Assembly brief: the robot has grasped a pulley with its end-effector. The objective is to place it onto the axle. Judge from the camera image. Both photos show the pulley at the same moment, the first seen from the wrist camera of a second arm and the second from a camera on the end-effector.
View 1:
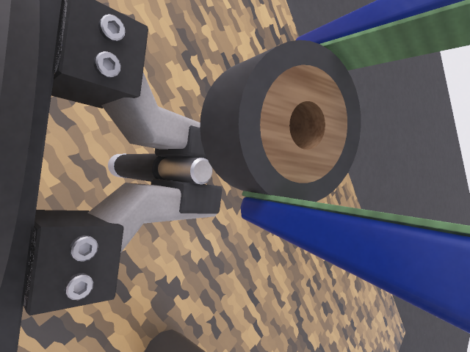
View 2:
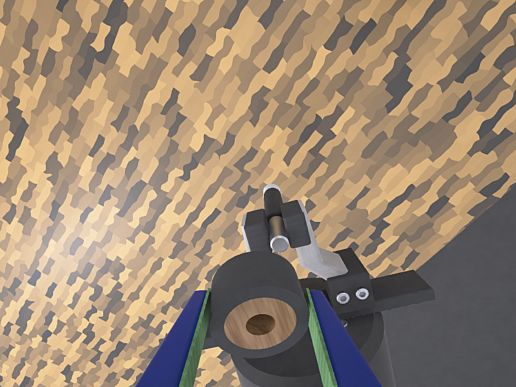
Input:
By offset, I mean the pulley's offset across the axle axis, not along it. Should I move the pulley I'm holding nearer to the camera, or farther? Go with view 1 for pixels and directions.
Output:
I should move it nearer.

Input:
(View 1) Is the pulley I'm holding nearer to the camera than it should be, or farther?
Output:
It's farther than it should be.

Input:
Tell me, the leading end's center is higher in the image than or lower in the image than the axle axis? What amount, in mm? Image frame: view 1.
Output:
10.4 mm higher

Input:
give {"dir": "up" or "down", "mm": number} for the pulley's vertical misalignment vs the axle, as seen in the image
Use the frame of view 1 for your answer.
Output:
{"dir": "up", "mm": 10.4}

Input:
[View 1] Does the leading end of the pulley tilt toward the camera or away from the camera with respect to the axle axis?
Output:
Away

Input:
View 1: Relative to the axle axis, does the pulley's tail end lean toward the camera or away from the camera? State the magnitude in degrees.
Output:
10° toward

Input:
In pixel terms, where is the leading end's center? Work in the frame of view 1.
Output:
(257, 128)

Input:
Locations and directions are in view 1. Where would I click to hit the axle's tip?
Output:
(203, 171)

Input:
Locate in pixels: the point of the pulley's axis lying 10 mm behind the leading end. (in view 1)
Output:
(286, 127)

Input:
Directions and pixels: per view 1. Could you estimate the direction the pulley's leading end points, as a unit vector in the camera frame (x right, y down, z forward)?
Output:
[-0.49, -0.11, 0.86]

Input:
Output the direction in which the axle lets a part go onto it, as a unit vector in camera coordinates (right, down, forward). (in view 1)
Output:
[-0.64, -0.05, 0.77]

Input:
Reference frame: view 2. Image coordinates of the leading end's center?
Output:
(254, 284)

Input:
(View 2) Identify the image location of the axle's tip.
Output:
(279, 244)

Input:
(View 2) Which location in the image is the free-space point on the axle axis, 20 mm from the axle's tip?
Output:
(284, 273)

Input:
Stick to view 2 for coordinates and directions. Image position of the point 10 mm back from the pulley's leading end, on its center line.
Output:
(258, 308)

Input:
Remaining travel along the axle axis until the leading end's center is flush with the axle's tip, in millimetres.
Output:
21.3 mm

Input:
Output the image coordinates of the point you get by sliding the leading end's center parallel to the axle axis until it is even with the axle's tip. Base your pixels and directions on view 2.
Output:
(255, 252)

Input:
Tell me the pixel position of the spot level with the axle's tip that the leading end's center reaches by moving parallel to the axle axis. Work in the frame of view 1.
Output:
(205, 134)

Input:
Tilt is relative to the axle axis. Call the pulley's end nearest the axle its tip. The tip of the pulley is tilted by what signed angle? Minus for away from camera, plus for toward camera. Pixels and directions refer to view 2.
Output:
+8°

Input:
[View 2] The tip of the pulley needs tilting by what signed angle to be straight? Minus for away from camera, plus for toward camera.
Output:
-8°

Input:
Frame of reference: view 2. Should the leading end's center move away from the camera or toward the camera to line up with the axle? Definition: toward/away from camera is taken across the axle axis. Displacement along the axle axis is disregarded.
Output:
Toward
